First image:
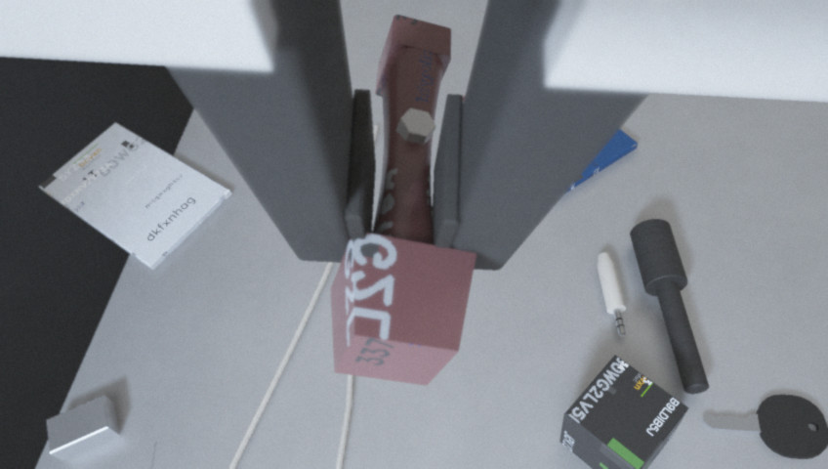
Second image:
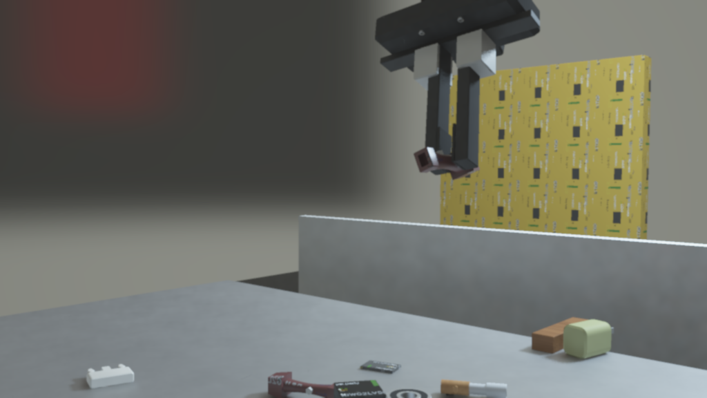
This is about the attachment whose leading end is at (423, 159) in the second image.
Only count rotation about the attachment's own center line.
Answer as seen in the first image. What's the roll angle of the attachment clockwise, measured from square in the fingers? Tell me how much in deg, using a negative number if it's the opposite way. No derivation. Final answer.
+14

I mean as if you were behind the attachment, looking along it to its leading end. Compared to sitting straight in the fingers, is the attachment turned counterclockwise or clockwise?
Clockwise

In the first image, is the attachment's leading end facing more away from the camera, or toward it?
Away
